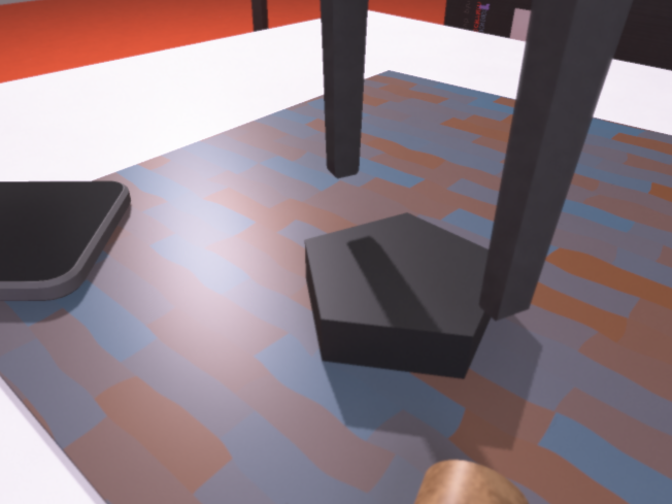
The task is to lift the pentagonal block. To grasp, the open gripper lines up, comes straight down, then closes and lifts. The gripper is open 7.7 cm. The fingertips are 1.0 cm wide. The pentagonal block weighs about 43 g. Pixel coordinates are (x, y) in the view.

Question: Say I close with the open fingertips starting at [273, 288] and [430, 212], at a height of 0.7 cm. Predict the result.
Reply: It slips out as the fingers close.
